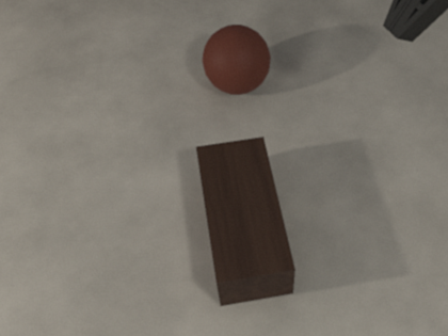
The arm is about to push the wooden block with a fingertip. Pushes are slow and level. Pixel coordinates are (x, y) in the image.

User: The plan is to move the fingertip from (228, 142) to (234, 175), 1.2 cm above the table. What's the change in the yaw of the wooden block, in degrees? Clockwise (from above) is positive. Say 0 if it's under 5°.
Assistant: 0
